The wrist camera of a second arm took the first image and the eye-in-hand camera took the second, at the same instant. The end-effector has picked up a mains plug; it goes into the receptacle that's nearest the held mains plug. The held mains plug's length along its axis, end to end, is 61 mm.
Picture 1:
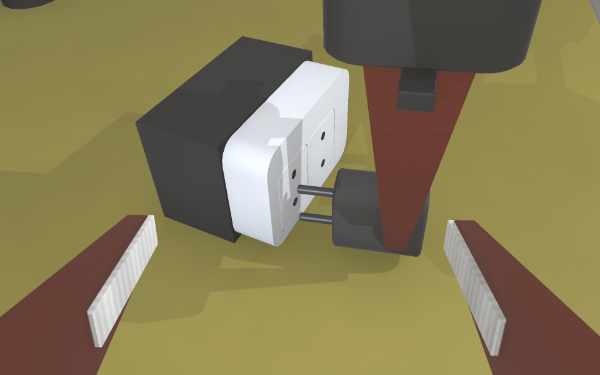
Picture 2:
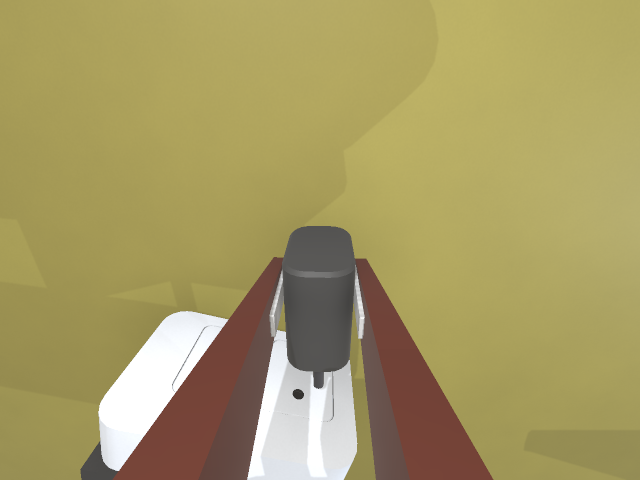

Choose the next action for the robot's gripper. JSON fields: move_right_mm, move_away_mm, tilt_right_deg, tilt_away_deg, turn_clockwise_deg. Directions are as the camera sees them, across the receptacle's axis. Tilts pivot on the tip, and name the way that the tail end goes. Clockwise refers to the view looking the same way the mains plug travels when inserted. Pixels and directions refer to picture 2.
{"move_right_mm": -6.8, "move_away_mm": -2.9, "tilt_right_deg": 14, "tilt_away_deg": 4, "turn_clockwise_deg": 0}
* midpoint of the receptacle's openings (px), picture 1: (294,188)
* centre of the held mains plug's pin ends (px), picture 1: (299,203)
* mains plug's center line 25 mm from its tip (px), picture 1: (349,209)
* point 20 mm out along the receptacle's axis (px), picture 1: (330,200)
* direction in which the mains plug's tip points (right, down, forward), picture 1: [-0.98, -0.11, 0.19]
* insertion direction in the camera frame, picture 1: [-0.89, -0.29, 0.35]
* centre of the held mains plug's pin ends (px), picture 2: (319,366)
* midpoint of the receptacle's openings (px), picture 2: (300,375)
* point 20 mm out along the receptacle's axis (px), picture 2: (310,342)
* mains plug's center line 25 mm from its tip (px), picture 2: (319,322)
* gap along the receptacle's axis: 6 mm
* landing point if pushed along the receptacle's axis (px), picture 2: (315,376)
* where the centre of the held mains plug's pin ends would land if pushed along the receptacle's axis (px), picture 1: (288,199)

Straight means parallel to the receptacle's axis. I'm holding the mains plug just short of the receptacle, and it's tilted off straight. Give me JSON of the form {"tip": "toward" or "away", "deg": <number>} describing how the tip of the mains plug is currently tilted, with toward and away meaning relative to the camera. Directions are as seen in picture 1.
{"tip": "toward", "deg": 9}

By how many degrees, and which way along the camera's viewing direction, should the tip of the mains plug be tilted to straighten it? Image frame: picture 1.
9° away from the camera
